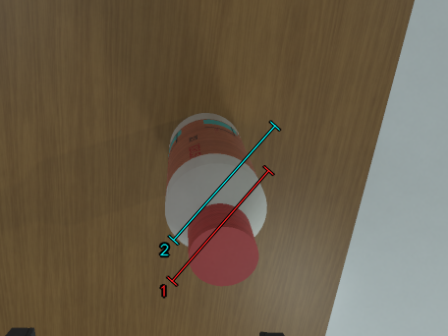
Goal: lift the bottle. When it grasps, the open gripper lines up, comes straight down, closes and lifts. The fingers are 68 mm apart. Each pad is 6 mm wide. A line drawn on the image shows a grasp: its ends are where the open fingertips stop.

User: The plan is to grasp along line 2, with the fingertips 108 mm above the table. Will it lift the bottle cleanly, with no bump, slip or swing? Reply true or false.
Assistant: false
